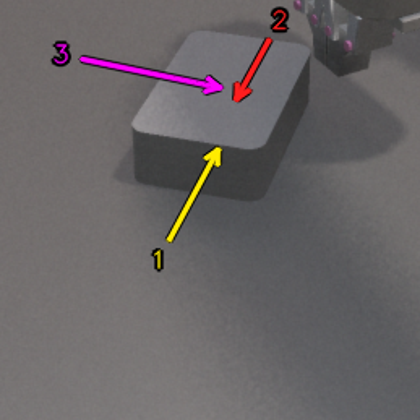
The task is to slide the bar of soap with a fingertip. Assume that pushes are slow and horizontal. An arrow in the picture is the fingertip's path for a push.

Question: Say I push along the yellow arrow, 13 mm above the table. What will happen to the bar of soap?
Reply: It slides along with almost no turn.
